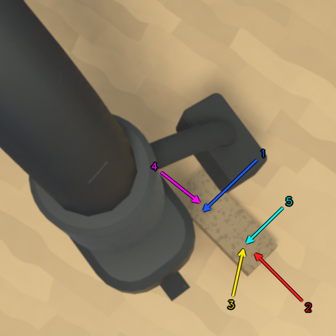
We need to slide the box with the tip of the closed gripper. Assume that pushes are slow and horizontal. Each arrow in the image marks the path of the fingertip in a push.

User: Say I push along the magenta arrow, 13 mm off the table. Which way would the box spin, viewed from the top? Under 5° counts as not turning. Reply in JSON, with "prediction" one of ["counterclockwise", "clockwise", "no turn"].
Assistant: {"prediction": "no turn"}
